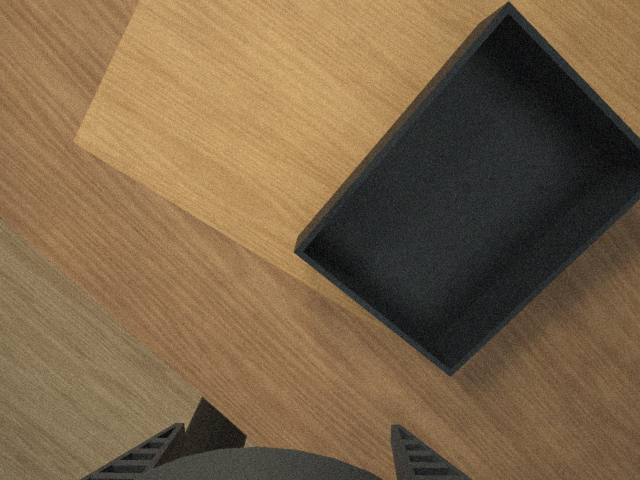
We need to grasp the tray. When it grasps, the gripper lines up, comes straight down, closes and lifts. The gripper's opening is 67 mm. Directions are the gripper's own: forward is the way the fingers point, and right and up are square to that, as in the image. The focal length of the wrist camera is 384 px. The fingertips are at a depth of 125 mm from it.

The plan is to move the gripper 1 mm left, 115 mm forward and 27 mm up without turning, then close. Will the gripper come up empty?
Yes

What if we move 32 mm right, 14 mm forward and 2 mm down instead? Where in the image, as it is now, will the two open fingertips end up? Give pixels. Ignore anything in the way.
[287, 407] and [473, 408]

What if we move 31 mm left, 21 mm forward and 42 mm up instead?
[108, 286] and [298, 287]
